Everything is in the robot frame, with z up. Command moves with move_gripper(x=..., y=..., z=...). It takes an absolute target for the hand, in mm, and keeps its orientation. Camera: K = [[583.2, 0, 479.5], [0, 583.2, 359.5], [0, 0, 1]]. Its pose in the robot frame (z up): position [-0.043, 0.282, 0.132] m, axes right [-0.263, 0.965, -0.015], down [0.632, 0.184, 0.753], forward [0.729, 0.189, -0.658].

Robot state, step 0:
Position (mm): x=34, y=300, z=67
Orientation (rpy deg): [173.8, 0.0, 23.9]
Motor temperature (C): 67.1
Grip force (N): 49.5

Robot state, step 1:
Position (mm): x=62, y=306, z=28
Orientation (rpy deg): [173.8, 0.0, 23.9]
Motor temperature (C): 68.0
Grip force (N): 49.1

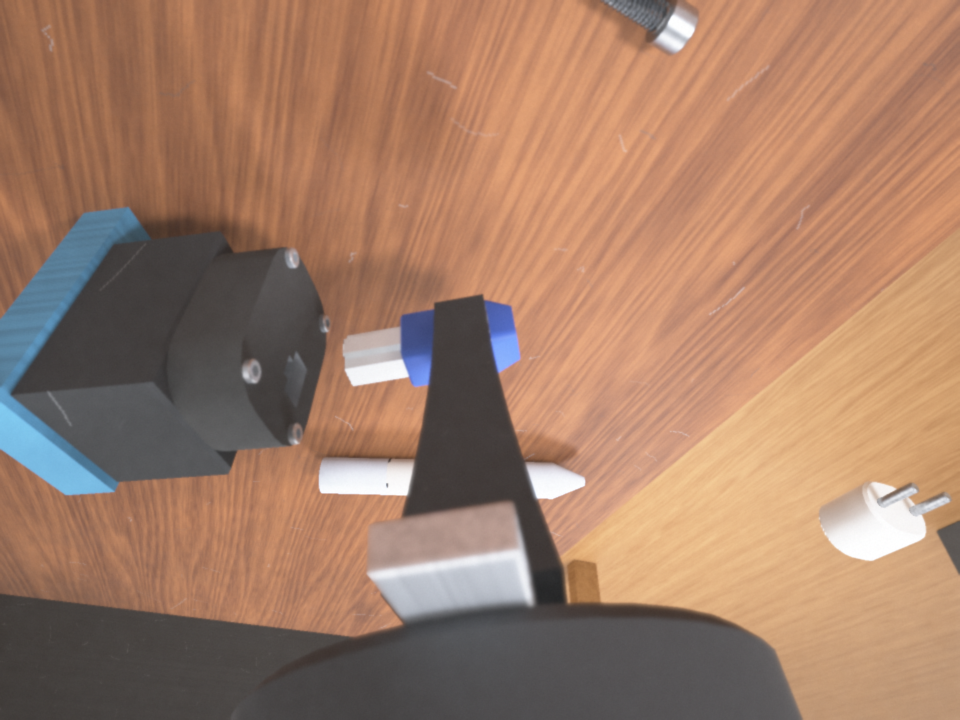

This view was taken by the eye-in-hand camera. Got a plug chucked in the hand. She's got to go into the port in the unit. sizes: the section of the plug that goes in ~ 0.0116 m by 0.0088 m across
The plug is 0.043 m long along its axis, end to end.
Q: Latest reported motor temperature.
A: 68.0 C
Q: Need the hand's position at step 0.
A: x=34, y=300, z=67
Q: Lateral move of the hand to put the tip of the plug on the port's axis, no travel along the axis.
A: move_gripper(x=57, y=304, z=38)
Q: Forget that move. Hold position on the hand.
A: move_gripper(x=62, y=306, z=28)
